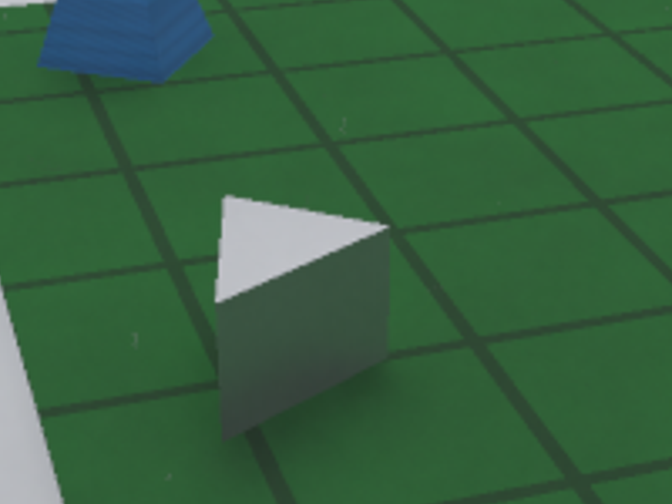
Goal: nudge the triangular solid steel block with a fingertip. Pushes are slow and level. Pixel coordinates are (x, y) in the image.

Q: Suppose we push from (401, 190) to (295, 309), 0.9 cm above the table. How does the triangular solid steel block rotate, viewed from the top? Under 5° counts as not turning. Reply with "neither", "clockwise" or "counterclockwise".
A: neither
